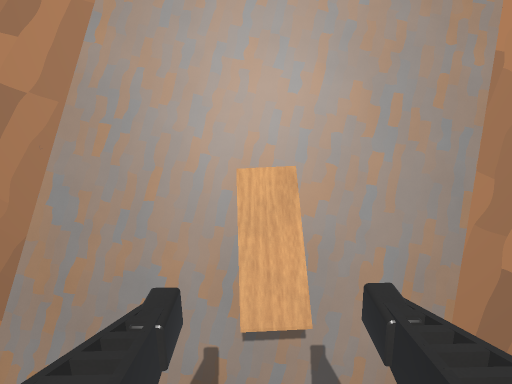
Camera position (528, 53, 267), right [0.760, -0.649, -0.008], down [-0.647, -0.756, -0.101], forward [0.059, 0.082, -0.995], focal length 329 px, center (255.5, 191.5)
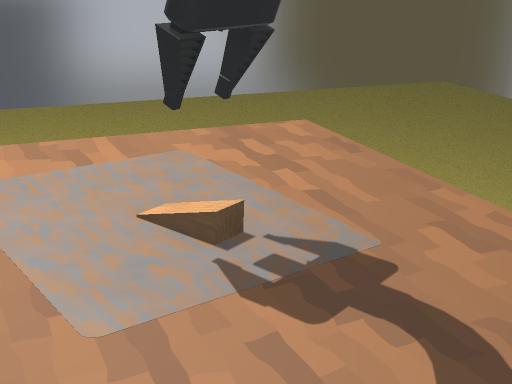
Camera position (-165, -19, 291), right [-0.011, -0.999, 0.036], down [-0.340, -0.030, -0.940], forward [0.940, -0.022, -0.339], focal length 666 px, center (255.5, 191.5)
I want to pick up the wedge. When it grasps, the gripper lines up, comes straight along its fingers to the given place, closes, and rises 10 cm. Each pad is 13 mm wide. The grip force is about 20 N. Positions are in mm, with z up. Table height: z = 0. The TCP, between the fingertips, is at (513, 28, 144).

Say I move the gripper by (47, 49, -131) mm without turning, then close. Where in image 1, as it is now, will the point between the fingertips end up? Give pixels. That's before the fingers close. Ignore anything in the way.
(269, 174)

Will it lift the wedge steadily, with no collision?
No

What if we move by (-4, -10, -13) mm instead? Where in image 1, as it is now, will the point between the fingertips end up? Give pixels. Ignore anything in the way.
(281, 323)
